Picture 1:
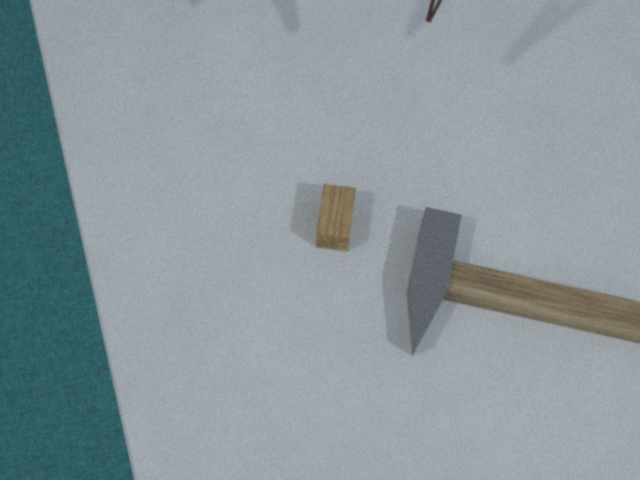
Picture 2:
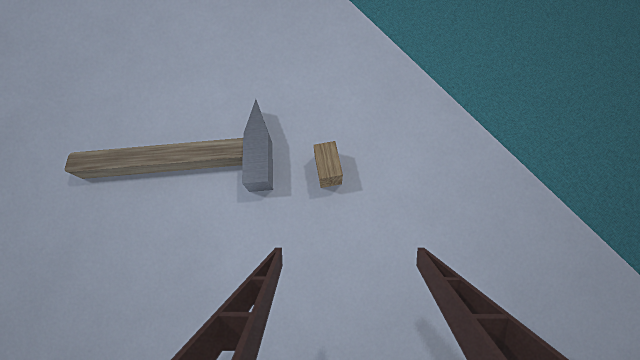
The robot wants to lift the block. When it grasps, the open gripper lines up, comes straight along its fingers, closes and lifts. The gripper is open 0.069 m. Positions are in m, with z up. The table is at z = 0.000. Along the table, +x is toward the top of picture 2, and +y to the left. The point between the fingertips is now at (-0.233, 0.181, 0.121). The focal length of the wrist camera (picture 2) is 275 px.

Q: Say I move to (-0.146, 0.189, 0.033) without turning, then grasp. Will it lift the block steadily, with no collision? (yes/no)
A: no

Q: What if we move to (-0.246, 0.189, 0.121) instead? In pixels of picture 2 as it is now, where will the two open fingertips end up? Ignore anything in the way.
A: (263, 284) and (402, 284)

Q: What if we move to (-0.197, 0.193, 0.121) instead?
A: (263, 192) and (386, 191)
